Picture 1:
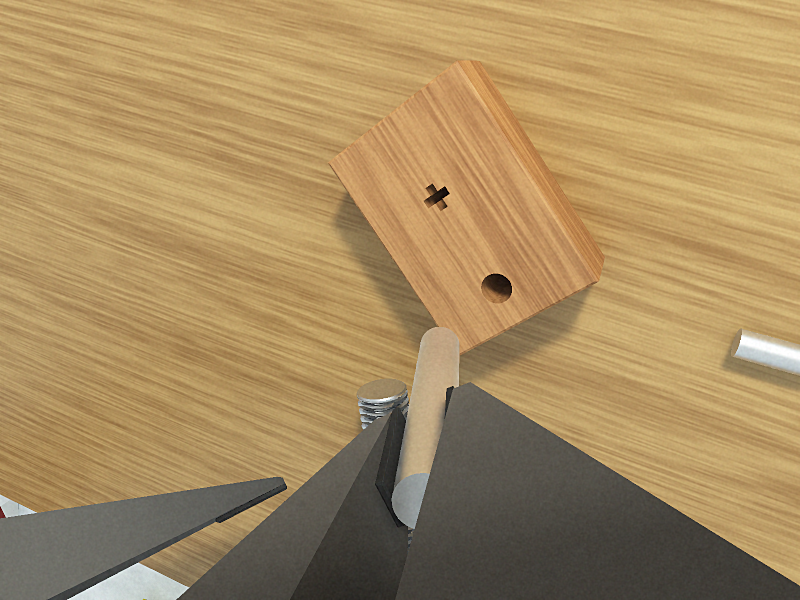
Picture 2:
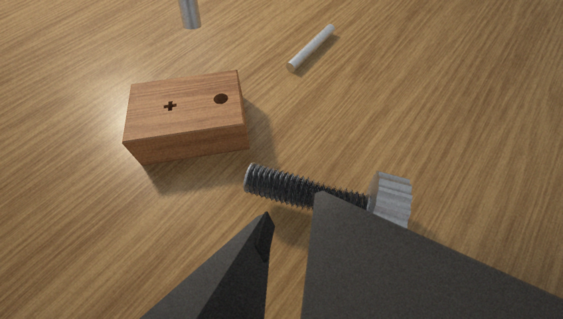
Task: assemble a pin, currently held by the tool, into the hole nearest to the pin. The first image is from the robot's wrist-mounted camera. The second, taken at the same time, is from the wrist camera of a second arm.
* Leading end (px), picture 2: (192, 26)
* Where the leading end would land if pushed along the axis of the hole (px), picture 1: (489, 280)

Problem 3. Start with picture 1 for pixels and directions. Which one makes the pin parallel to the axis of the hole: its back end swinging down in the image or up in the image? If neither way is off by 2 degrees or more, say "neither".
Down

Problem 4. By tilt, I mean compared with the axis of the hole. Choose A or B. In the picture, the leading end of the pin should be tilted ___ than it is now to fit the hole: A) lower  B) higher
B
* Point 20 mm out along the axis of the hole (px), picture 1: (478, 314)
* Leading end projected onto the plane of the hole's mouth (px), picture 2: (215, 99)

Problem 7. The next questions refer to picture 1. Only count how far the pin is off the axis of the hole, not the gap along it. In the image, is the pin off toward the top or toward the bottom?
Top

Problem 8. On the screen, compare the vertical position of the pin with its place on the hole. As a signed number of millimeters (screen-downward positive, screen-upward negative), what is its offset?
-2 mm
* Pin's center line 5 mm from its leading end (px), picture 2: (190, 13)

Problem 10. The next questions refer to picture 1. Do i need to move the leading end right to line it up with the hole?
Yes

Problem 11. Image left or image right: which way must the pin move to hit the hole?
Image right
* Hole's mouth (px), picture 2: (220, 98)
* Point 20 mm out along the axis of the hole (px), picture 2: (212, 70)
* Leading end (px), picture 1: (439, 345)
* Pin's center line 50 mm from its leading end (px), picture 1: (426, 477)
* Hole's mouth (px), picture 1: (496, 288)

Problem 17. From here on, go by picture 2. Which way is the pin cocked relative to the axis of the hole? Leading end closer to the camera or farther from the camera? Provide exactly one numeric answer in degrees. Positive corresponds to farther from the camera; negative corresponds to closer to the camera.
-13

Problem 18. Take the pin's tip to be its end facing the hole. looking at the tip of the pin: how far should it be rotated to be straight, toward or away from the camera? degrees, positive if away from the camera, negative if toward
+13°
